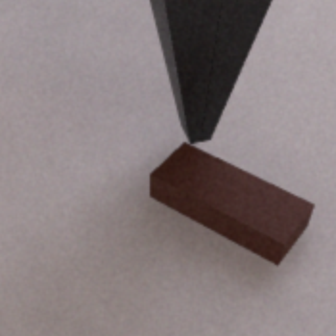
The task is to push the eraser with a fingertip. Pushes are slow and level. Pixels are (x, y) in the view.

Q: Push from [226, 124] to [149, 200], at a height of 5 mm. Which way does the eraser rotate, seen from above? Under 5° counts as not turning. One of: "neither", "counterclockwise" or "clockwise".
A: counterclockwise
